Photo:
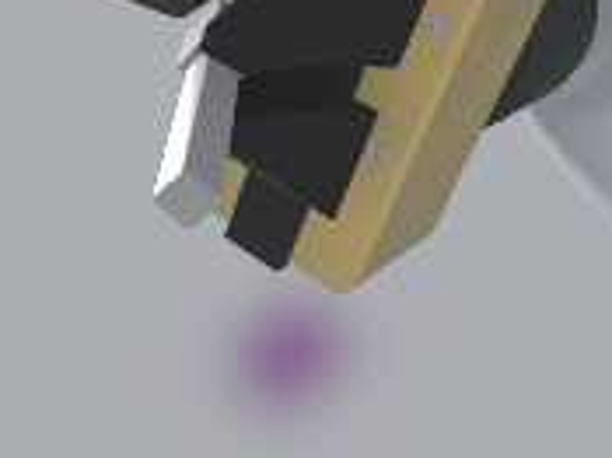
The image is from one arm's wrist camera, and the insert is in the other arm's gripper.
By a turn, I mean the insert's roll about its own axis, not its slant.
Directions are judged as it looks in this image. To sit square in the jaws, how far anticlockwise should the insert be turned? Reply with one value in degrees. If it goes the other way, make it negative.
27

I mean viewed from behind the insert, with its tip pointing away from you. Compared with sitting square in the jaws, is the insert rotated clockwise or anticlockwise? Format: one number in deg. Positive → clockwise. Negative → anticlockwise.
-27

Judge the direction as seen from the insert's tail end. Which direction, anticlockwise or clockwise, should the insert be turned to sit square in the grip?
Clockwise
